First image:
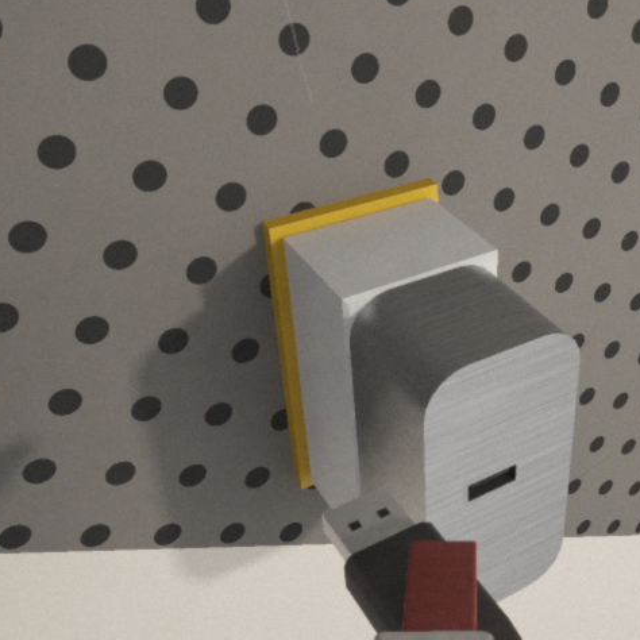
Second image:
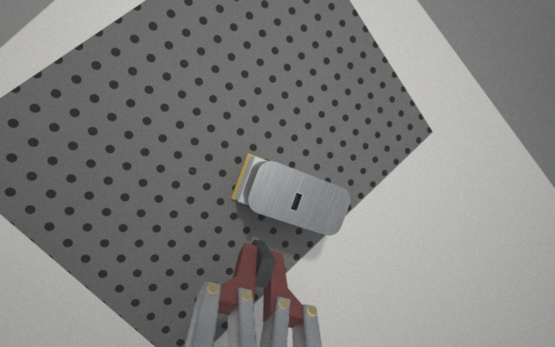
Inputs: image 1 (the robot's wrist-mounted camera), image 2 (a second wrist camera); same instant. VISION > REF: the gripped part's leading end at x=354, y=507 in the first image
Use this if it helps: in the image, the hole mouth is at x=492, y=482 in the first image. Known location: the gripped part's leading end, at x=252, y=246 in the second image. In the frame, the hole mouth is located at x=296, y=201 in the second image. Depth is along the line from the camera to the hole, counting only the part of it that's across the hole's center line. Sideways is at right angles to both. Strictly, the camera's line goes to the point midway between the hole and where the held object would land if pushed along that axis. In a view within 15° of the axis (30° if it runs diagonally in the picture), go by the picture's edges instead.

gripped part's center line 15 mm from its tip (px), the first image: x=397, y=565
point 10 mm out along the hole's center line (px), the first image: x=519, y=512
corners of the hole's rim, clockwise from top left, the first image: x=467, y=485, x=516, y=463, x=515, y=479, x=467, y=502
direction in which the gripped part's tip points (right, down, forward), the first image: [-0.57, -0.48, 0.67]
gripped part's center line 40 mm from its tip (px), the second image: x=264, y=271
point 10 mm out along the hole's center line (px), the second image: x=301, y=204
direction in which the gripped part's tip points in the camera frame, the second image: [-0.26, -0.06, 0.96]
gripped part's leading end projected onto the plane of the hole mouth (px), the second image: x=250, y=241
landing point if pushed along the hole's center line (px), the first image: x=326, y=470
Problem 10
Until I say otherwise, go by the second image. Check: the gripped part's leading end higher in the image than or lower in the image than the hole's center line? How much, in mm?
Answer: lower, 26.1 mm
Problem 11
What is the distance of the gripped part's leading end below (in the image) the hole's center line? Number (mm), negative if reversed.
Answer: 26.1
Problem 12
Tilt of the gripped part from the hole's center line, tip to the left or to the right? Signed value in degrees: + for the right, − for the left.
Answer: 0
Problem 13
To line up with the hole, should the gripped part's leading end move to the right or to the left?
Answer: right
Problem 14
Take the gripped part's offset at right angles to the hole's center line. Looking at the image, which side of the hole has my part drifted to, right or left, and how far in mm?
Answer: Left, 33.4 mm
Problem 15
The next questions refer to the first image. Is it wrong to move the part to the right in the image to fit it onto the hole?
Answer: No
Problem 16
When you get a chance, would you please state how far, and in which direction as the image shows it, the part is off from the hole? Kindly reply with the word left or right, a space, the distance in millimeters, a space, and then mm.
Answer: left 22.6 mm
